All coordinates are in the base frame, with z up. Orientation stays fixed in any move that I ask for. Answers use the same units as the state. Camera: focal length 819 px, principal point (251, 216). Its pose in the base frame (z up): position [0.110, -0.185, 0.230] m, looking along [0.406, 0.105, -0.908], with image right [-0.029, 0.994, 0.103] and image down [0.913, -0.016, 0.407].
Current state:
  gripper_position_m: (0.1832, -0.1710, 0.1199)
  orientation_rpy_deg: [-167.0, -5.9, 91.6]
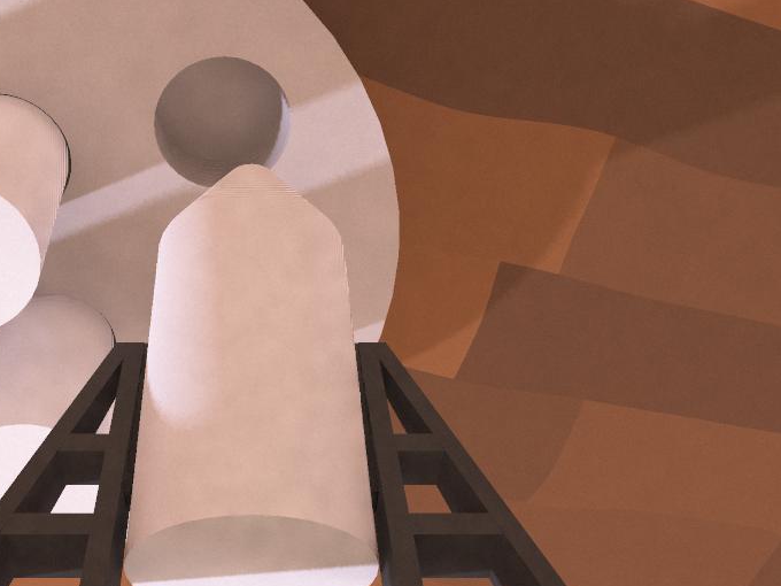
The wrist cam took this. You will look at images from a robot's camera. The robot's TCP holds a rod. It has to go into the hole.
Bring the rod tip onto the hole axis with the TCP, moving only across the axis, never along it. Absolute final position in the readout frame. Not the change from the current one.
(0.1864, -0.1729, 0.1199)
